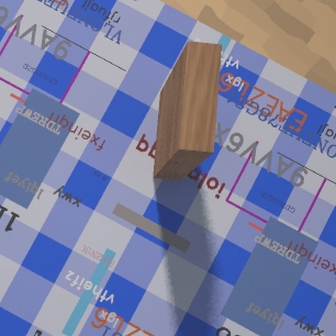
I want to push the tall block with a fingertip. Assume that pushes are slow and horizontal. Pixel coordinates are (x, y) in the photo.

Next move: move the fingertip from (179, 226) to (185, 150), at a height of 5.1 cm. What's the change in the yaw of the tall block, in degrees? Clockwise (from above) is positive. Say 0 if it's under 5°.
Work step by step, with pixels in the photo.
In the photo, it goes mostly up.
The center of mass is at (183, 118). Projected to the push's height, it's at (189, 111).
The push's line passes through the center of mass.
Pushing up, through the center of mass, slides it with almost no turn.
Answer: 0
